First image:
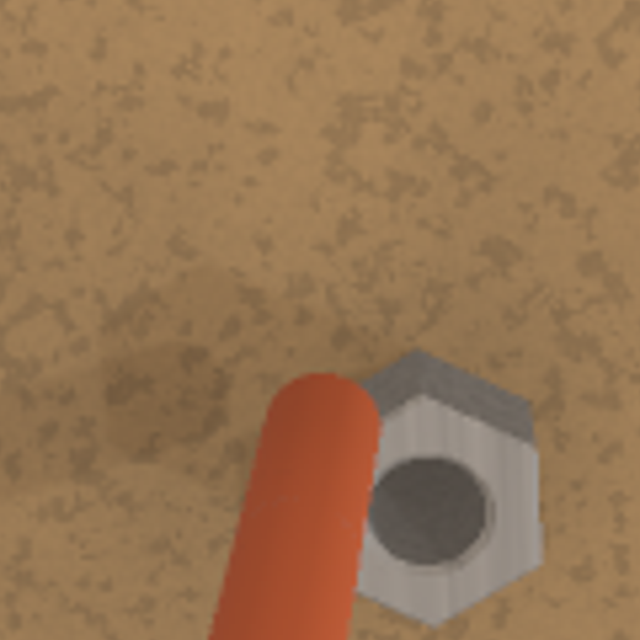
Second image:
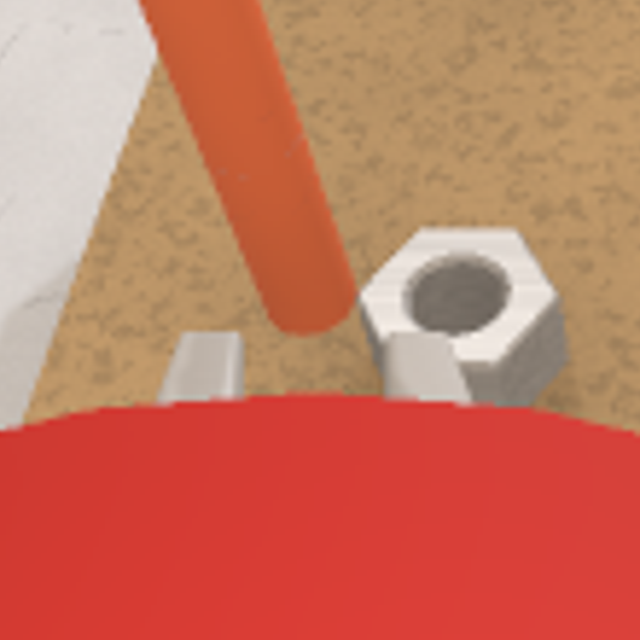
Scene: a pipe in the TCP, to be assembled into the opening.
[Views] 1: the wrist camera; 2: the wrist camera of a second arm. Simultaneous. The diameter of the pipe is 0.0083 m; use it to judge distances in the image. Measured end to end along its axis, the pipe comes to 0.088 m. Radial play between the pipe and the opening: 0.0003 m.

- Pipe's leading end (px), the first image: (322, 426)
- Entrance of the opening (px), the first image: (427, 515)
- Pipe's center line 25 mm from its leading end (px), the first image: (290, 582)
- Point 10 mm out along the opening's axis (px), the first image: (431, 575)
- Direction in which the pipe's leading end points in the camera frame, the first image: [0.12, -0.34, 0.93]
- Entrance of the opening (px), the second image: (455, 294)
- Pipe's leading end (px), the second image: (310, 297)
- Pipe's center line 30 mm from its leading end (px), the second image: (221, 60)
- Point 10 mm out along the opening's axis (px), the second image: (439, 218)
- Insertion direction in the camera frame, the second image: [0.20, 0.64, 0.74]
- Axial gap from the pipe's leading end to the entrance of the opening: 7.4 mm
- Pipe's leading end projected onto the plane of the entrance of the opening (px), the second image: (327, 351)
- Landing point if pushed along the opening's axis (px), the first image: (323, 386)
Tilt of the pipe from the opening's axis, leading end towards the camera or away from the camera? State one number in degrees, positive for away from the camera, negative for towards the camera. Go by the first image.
0
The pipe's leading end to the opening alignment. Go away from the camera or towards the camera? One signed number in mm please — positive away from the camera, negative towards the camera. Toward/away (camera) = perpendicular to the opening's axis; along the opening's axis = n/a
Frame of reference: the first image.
10.8
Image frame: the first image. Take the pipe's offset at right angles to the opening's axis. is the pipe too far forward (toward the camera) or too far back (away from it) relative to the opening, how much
too far forward, 10.8 mm
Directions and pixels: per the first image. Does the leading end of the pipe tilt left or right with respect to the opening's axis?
Right
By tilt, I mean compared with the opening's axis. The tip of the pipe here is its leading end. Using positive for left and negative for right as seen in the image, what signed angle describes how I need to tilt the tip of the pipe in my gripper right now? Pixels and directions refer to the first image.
5°
